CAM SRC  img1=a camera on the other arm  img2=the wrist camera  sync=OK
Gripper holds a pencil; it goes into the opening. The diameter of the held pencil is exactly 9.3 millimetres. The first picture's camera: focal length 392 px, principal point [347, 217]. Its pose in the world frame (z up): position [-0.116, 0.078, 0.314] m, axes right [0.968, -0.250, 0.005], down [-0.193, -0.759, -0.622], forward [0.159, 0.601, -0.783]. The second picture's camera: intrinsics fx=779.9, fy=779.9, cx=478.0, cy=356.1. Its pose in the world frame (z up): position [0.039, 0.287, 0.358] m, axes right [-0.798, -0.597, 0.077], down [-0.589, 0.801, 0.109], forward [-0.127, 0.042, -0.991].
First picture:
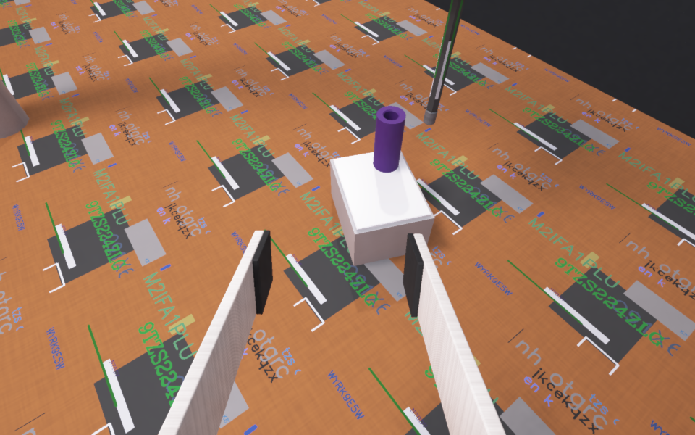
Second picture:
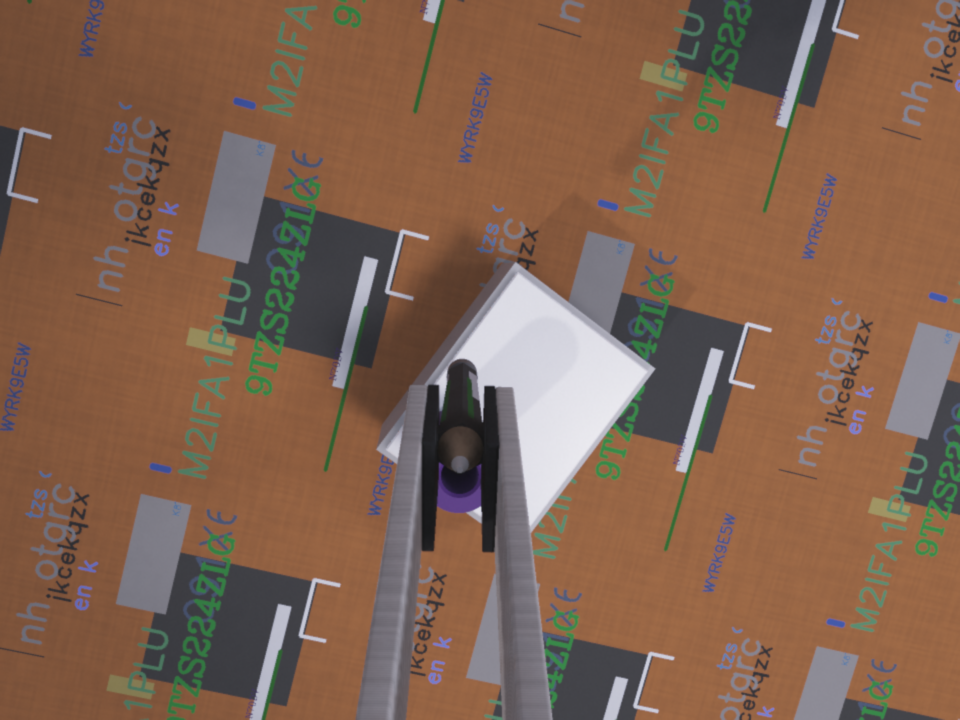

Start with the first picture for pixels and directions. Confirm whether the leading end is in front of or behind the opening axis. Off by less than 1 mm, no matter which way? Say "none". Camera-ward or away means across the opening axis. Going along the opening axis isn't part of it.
in front
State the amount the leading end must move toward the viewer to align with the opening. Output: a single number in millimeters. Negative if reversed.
-17
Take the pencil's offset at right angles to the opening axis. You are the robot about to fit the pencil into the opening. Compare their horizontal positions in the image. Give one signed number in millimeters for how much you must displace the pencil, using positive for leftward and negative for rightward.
+31 mm
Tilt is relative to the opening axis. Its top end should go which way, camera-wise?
Toward the camera.
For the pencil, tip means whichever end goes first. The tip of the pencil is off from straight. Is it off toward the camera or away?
toward
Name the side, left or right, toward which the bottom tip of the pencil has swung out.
left
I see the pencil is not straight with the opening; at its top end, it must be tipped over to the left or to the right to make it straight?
It must be tipped to the left.
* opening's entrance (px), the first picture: [391, 114]
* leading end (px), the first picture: [428, 122]
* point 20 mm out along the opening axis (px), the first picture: [393, 94]
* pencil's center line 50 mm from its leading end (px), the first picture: [443, 61]
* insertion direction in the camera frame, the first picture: [0.00, 0.62, 0.78]
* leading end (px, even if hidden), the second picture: [462, 373]
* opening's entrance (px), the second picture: [459, 476]
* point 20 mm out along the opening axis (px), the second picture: [463, 493]
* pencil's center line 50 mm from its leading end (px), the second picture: [461, 398]
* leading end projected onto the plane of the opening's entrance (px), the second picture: [460, 369]
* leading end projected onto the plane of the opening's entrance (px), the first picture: [426, 131]
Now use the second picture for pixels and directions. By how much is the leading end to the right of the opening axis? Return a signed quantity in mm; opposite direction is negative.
0
